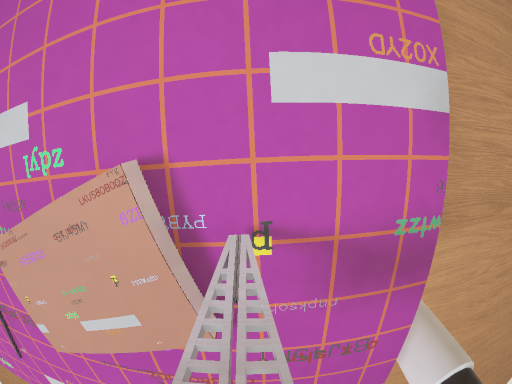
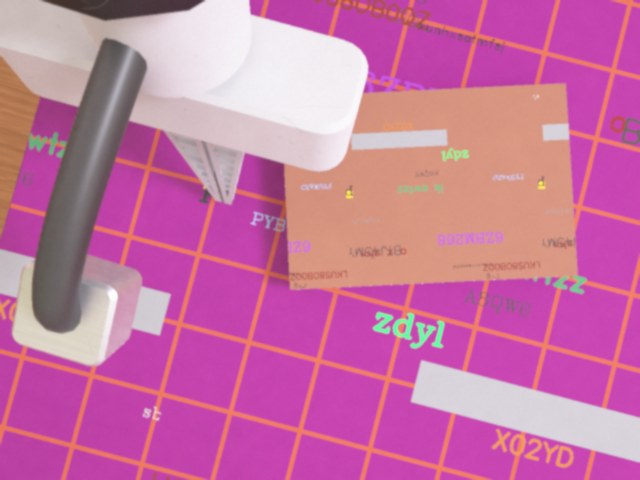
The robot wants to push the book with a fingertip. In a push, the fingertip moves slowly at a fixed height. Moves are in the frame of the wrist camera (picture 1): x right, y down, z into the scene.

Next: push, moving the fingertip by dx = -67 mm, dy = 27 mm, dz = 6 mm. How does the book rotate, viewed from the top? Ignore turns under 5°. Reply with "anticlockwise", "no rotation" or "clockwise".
no rotation

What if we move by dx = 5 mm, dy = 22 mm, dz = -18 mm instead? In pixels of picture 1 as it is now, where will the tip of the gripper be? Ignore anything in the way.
(247, 287)
